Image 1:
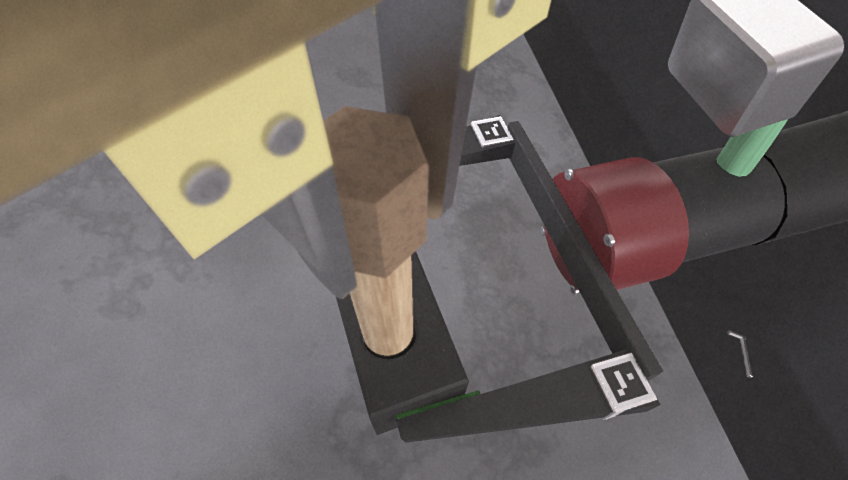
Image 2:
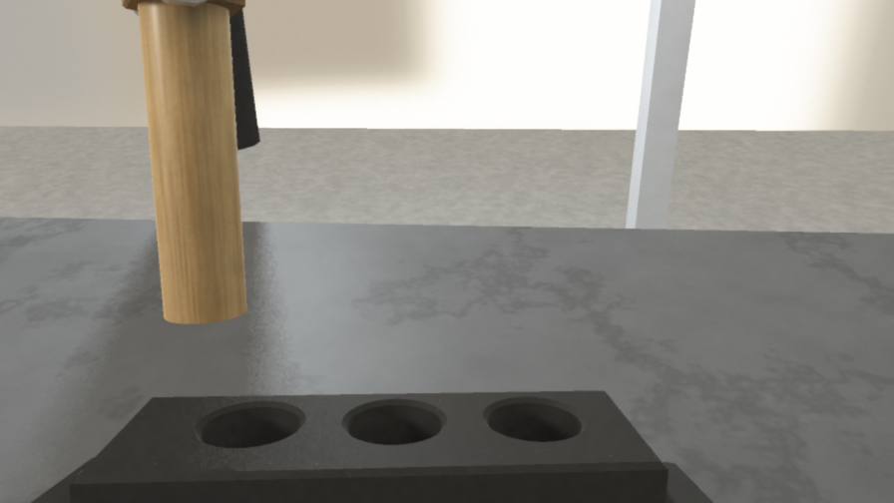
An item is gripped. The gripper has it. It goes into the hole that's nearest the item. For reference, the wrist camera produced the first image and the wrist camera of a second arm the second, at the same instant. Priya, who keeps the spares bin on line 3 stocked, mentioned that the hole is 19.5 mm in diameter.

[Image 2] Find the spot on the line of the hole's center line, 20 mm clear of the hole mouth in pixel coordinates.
(247,327)
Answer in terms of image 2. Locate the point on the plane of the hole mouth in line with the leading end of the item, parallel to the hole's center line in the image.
(212,419)
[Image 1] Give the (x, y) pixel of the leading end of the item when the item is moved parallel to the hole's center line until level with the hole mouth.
(391,354)
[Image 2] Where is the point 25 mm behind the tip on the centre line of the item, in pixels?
(197,185)
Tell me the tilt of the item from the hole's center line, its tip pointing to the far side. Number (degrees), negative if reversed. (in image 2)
-1
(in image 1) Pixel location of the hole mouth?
(389,331)
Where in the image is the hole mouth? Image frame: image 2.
(251,422)
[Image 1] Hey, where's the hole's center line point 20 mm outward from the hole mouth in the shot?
(385,308)
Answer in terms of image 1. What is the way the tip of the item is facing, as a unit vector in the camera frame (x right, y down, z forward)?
[0.00, 0.54, 0.84]
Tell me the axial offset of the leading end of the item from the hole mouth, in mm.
22.4
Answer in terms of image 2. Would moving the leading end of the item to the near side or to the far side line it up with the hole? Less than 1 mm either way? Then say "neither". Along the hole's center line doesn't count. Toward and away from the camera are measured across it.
Near side
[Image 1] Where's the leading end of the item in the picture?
(387,330)
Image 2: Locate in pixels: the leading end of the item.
(206,312)
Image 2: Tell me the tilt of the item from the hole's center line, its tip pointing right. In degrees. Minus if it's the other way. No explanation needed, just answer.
+1
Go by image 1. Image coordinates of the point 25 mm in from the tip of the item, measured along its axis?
(382,296)
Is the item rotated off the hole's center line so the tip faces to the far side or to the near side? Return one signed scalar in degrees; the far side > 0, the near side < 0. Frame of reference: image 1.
+1
